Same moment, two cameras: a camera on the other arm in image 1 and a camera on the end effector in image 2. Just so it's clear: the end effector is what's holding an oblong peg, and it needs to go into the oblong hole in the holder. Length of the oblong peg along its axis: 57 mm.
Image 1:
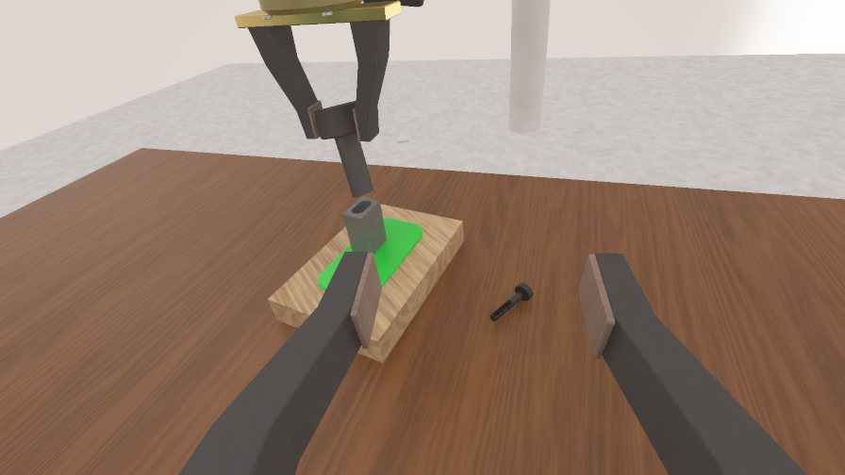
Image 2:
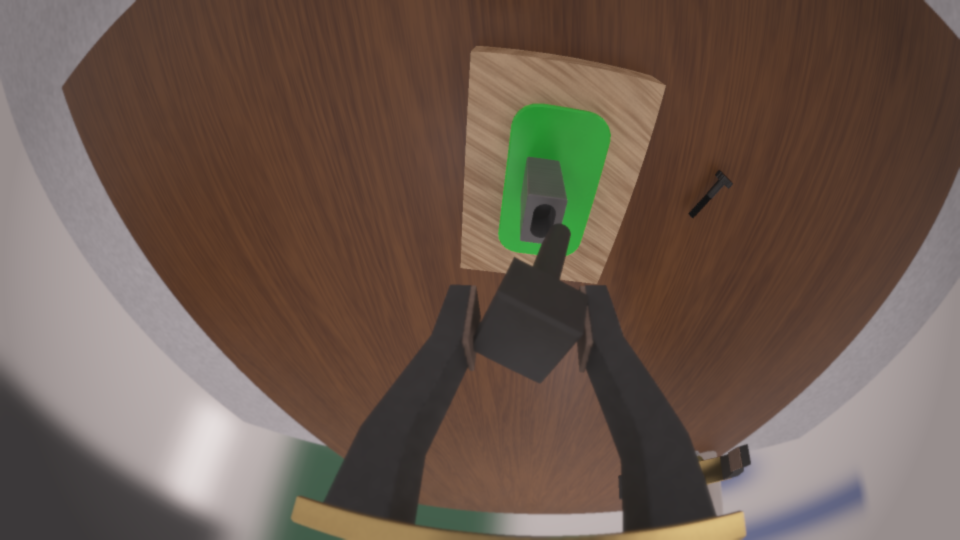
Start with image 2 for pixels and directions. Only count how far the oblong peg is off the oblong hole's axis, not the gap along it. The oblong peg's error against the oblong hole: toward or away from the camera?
Away
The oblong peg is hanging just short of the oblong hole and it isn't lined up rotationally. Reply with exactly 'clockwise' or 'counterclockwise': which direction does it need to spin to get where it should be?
counterclockwise
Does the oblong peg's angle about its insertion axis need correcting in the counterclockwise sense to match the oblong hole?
Yes.
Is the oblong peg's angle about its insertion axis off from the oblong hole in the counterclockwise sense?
No.
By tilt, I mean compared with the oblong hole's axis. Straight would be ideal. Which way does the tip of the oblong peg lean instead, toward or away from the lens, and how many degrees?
Away from the lens, 13°
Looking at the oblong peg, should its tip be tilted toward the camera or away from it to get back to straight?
toward
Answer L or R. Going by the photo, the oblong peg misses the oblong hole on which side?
R
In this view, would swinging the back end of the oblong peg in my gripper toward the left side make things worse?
Yes
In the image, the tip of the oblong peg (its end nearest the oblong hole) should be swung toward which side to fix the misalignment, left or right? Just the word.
left
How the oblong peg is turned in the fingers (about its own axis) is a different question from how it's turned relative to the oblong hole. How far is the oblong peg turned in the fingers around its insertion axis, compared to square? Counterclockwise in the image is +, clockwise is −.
-24°
